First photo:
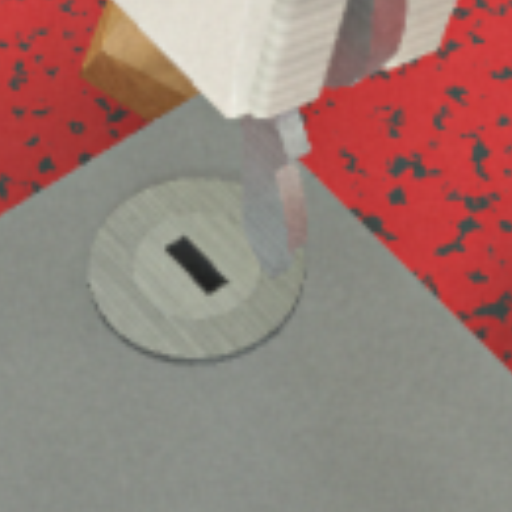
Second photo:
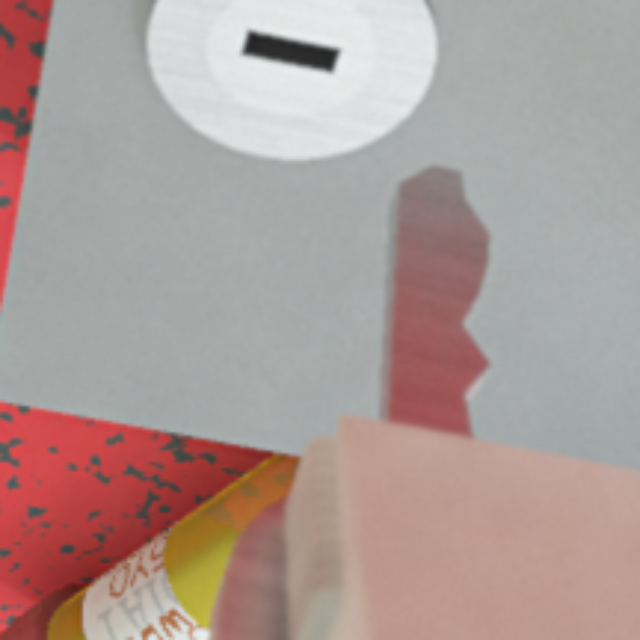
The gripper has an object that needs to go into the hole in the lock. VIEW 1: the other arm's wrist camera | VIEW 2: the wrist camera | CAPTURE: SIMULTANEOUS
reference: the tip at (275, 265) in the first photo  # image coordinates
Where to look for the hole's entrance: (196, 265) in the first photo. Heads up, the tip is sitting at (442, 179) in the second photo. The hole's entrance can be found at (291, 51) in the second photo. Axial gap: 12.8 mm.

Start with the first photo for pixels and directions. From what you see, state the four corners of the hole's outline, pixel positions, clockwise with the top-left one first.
(163, 248), (185, 234), (230, 282), (208, 296)
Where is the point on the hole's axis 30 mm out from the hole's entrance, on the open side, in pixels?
(182, 83)
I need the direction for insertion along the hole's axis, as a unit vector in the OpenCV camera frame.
[-0.03, 0.51, 0.86]
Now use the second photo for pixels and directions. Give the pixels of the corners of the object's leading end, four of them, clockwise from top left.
(433, 164), (461, 171), (451, 194), (423, 188)
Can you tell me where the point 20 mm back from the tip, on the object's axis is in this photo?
(438, 371)
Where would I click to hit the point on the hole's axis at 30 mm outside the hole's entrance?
(272, 331)
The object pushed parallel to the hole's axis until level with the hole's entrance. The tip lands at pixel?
(440, 69)
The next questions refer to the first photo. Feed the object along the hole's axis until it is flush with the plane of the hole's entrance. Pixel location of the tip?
(276, 334)
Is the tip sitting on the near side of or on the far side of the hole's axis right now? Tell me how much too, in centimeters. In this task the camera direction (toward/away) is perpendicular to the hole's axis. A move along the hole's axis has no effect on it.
Near side, 0.89 cm
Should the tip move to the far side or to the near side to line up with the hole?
Far side
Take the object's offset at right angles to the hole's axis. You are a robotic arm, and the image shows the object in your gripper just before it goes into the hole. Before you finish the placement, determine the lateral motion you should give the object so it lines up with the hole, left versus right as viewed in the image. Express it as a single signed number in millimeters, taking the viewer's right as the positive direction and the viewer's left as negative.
-8.0 mm
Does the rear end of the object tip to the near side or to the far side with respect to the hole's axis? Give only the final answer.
Far side
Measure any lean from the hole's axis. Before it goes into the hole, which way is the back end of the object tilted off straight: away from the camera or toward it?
The back end is tilted 3.2° away from the camera.
